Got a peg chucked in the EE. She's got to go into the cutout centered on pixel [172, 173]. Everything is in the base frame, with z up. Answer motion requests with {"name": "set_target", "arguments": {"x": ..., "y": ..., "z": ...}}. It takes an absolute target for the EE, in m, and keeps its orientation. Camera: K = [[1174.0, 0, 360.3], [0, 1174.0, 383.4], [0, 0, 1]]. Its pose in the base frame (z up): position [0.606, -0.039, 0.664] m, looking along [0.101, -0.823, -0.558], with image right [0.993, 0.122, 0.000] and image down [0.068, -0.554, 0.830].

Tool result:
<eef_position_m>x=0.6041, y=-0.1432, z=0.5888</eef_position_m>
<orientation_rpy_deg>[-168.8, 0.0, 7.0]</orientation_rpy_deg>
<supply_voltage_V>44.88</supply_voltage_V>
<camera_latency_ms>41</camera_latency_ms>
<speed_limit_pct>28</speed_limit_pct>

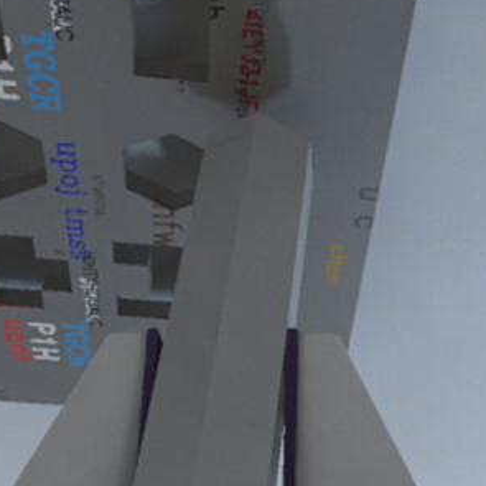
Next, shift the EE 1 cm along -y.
{"name": "set_target", "arguments": {"x": 0.6041, "y": -0.1532, "z": 0.5888}}

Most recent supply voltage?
44.88 V

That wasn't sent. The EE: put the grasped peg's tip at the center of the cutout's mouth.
{"name": "set_target", "arguments": {"x": 0.5924, "y": -0.1530, "z": 0.5841}}
